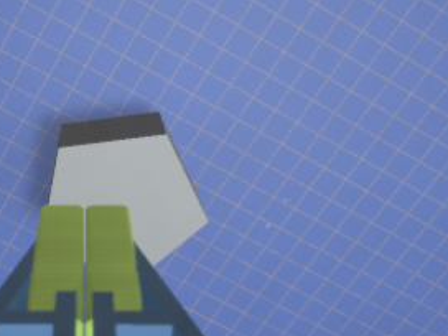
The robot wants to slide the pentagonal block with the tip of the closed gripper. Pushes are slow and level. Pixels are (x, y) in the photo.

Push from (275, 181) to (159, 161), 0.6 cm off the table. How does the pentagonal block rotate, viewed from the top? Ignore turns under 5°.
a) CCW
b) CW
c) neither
a
